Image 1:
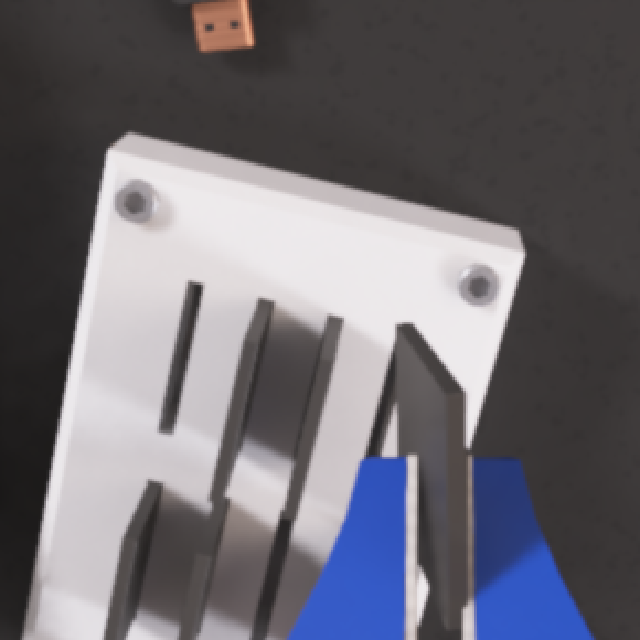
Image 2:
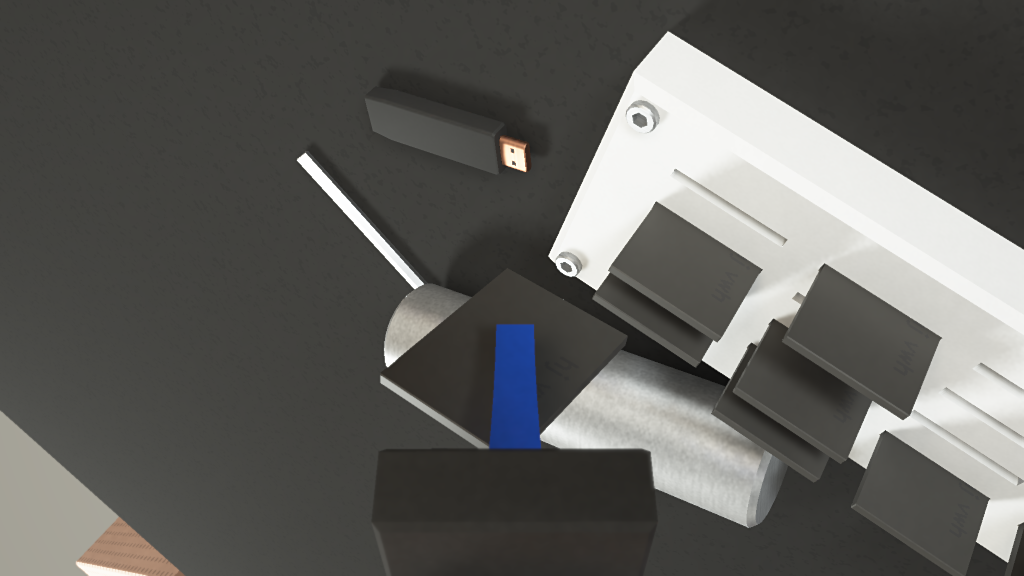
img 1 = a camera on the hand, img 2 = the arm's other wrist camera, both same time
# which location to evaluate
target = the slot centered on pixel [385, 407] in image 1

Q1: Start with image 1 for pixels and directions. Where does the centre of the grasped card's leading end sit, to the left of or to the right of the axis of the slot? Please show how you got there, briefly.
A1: Leading end at (405, 421), slot at (385, 407)
Gap along the axis ≈ 38.5 mm
Pushed straight in, it lands at (407, 323)
Its miss has a component of 18.4 px right
Scale that way ≈ 6.8 px/mm
Offset = 18.4 / 6.8 = 2.7 mm
So: Right

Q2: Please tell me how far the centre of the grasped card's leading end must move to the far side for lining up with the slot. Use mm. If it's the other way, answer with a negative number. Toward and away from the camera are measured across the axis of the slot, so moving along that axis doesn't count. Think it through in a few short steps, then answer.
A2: Image 1: leading end at (405, 421), slot at (385, 407)
Image 2: leading end at (565, 304), slot at (728, 207)
Let g be the gap along the axis, d the offset away from image 1's camera, and s the offset to the right in image 1
s ≈ 2.7 mm
In image 1 it looks 1.5 mm out along the axis: 0.36 g + 0.93 d - 0.02 s = 1.5
In image 2 it looks 27.2 mm out along the axis: 0.71 g - 0.12 d - 0.69 s = 27.2
Solving: g = 38.7 mm, d = -13.3 mm
So: 13.3

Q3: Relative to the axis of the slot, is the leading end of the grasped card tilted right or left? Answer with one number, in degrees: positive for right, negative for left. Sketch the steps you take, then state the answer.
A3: Leading end at (405, 421)
30 mm back along its center line: (453, 508)
If it were straight, that would be at (403, 536)
The difference has a component of 48.8 px right
At about 10.32 px/mm, that's 48.8 / 10.32 = 4.7 mm
Its rear end leans asin(4.7 / 30) = 9° that way, so its leading end points left
So: -9

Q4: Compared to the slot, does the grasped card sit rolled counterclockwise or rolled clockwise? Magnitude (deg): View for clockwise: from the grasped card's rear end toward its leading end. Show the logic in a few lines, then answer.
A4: Across its leading end, its midline runs from (396, 422) to (414, 420)
Matched to the slot, that would run from (396, 419) to (413, 423)
So it's rolled about 15° counterclockwise
So: 15° counterclockwise

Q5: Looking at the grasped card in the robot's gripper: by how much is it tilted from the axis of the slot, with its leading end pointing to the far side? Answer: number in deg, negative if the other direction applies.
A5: 6
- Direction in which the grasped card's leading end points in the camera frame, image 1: [-0.18, -0.25, 0.95]
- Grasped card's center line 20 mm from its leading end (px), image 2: (492, 372)
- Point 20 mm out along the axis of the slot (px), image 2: (682, 277)
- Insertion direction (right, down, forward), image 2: [0.52, -0.65, 0.55]
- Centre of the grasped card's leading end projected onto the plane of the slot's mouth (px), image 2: (666, 168)
